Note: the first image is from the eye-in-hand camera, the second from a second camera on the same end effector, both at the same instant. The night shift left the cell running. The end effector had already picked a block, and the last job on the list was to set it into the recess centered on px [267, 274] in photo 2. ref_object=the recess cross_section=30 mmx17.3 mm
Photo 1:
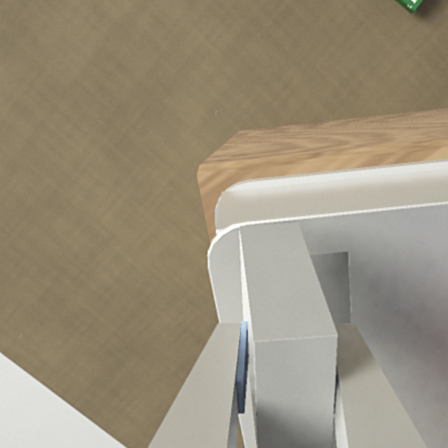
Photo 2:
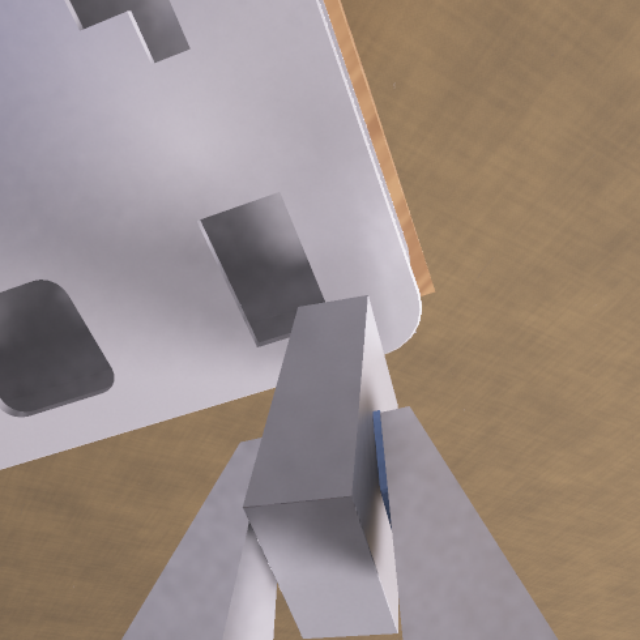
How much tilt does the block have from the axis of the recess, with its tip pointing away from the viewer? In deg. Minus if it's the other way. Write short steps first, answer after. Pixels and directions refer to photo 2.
Tip at [349, 357]
30 mm back along its center line: [335, 486]
If it were straight, that would be at [350, 474]
The difference has a component of 15.2 px away from the viewer
At about 5.45 px/mm, that's 15.2 / 5.45 = 2.8 mm
Its back end leans asin(2.8 / 30) = 5° that way, so its tip points toward the viewer
So: -5
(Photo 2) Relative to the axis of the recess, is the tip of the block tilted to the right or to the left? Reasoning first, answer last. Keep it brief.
Tip at [349, 357]
30 mm back along its center line: [335, 486]
If it were straight, that would be at [350, 474]
The difference has a component of 13.3 px to the left
At about 6.97 px/mm, that's 13.3 / 6.97 = 1.9 mm
Its back end leans asin(1.9 / 30) = 4° that way, so its tip points to the right
So: right
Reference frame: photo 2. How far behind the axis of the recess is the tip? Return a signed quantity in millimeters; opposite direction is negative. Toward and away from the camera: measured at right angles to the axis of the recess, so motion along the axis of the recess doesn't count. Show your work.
Photo 2: tip at [349, 357], recess at [267, 274]
Photo 1: tip at [269, 274], recess at [318, 302]
Let g be the gap along the axis, d the offset away from photo 2's camera, and s the offset to the right in photo 2
s ≈ 17.9 mm
In photo 2 it looks 10.8 mm out along the axis: 0.44 g + 0.89 d - 0.16 s = 10.8
In photo 1 it looks -8.0 mm out along the axis: 0.59 g - 0.7 d - 0.4 s = -8.0
Solving: g = 10.6 mm, d = 10.1 mm
So: 10.1
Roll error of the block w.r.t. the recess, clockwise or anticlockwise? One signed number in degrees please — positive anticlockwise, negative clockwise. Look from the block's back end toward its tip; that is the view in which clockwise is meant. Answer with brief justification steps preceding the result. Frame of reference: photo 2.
Across its tip, its midline runs from [316, 362] to [383, 352]
Matched to the recess, that would run from [317, 365] to [382, 349]
So it's rolled about 6° clockwise
So: -6
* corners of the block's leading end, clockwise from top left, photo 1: [239, 225], [298, 222], [297, 318], [243, 322]
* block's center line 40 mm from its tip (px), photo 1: [292, 388]
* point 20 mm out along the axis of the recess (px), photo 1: [325, 352]
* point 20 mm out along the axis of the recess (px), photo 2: [252, 323]
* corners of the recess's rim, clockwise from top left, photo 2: [196, 220], [279, 191], [334, 323], [257, 347]
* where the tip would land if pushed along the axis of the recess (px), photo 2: [349, 329]
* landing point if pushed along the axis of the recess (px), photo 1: [269, 251]
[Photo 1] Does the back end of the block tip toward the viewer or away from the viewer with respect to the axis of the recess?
toward
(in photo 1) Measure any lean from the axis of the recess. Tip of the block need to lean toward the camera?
Yes
